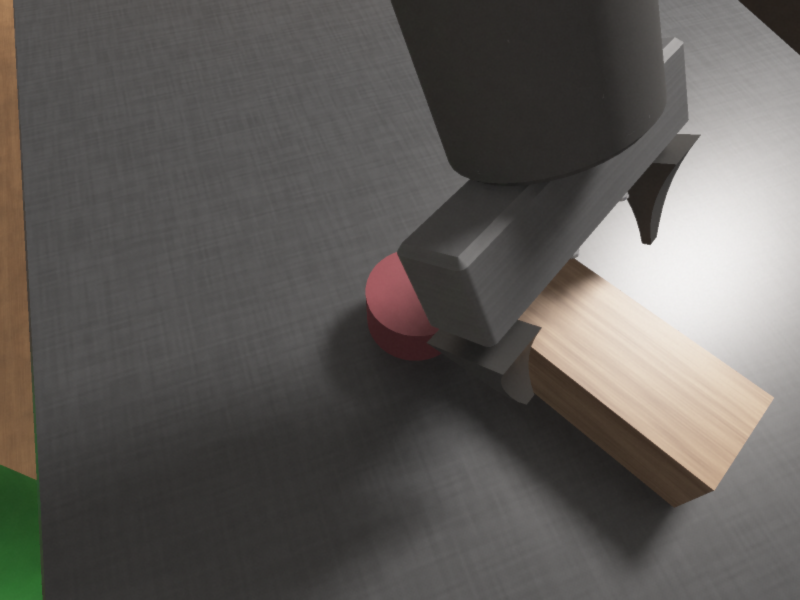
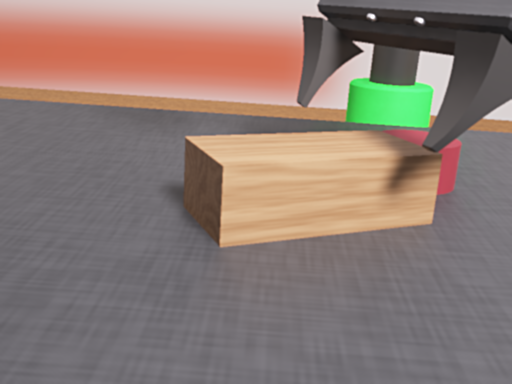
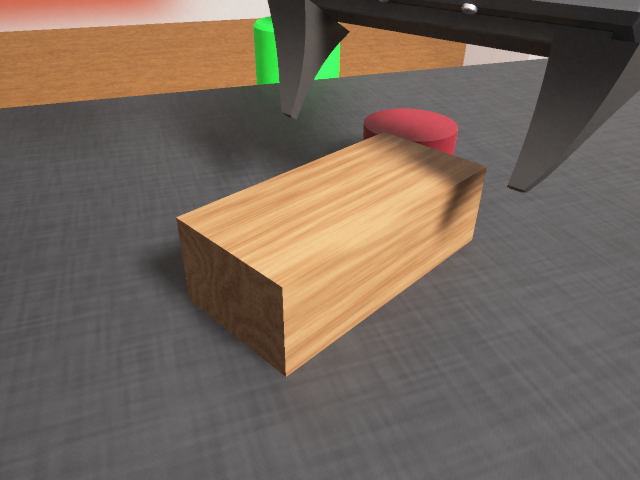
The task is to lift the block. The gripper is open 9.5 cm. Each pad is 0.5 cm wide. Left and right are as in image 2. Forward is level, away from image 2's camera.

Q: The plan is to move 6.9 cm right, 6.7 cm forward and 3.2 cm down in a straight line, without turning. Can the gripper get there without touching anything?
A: Yes
